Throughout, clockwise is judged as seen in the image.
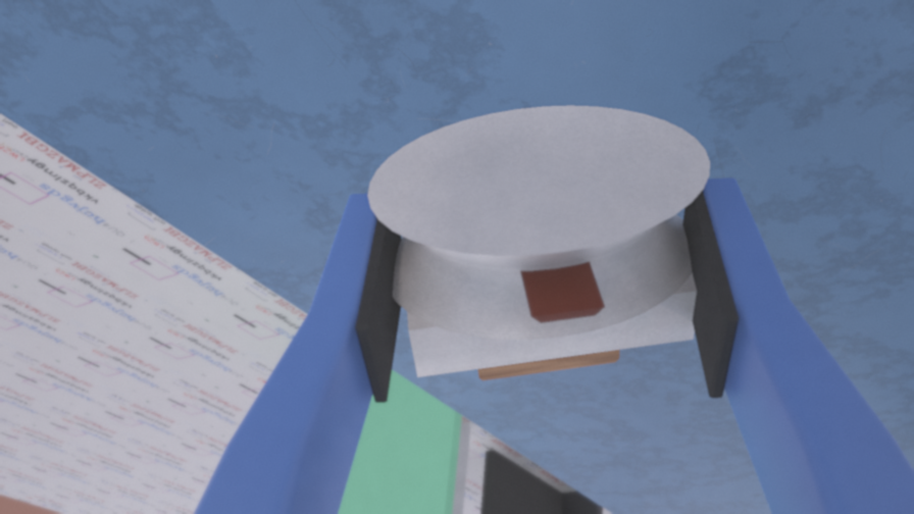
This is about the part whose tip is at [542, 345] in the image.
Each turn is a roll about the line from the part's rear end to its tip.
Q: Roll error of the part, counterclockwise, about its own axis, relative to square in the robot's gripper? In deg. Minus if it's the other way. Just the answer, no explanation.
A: 9
